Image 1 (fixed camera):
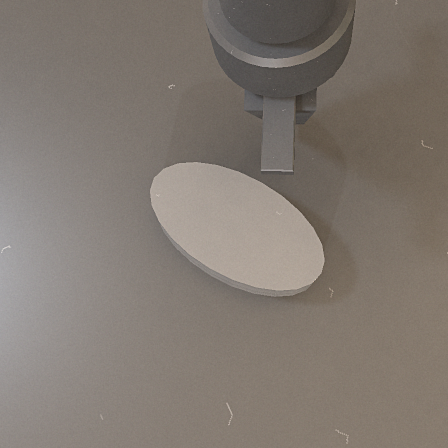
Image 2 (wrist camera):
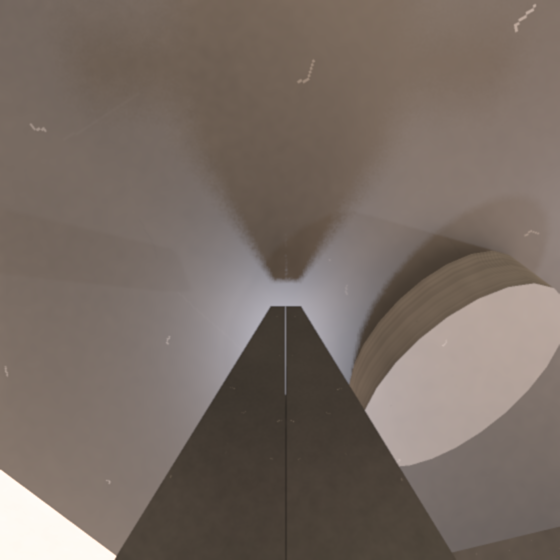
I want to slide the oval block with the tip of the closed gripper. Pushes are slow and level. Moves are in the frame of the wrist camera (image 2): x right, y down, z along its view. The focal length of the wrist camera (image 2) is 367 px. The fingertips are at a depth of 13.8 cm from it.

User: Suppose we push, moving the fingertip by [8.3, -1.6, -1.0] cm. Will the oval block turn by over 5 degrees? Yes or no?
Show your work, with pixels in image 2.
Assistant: The push goes from [285, 322] to [523, 280].
In image 2, it goes mostly right.
The center of mass is at [439, 365]. Projected to the push's height, it's at [445, 376].
The push's line passes above the center of mass.
Pushing right, above the center of mass, turns it clockwise.
Answer: Yes

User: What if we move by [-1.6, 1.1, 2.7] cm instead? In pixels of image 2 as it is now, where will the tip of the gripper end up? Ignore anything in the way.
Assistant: [248, 340]

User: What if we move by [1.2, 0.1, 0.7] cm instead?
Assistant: [316, 322]
